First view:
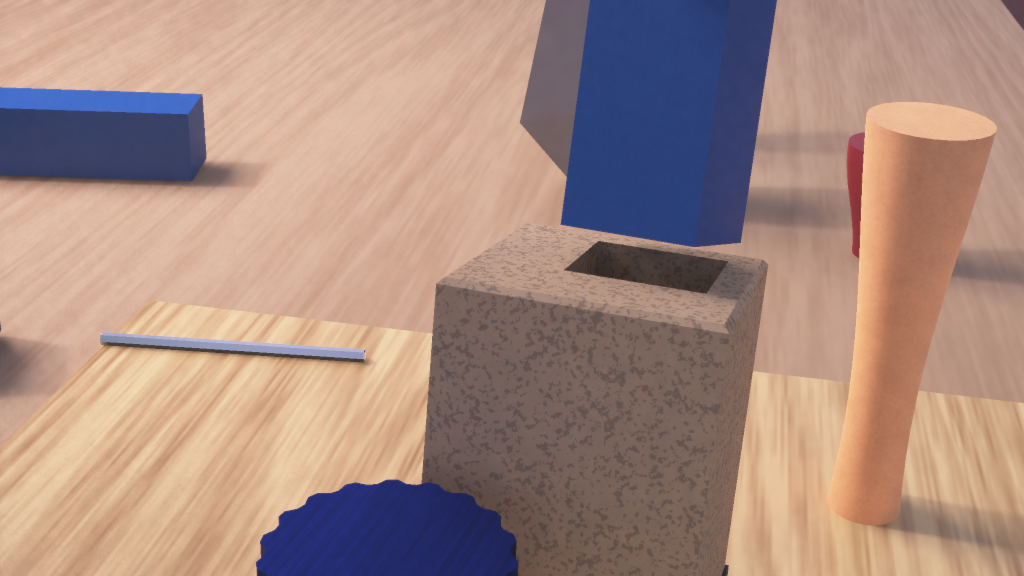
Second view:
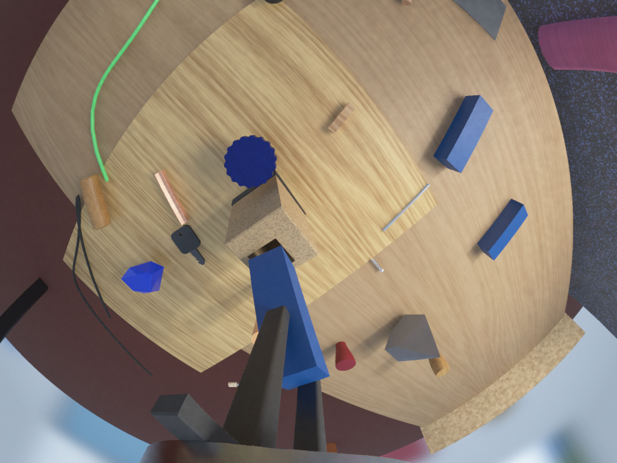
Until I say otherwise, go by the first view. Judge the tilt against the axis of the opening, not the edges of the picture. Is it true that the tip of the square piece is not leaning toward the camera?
No

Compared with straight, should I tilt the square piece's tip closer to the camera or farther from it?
Farther from the camera.

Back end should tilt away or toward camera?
toward
